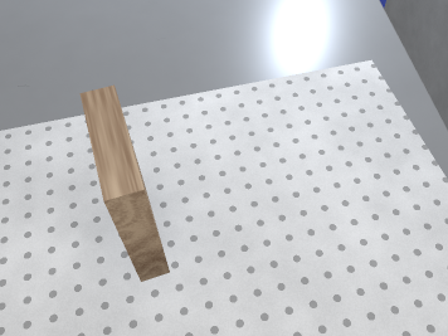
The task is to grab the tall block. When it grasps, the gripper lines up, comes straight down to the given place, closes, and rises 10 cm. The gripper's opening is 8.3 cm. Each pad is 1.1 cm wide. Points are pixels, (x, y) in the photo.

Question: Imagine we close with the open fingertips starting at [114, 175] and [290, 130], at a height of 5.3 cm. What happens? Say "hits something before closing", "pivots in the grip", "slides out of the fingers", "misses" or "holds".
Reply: hits something before closing
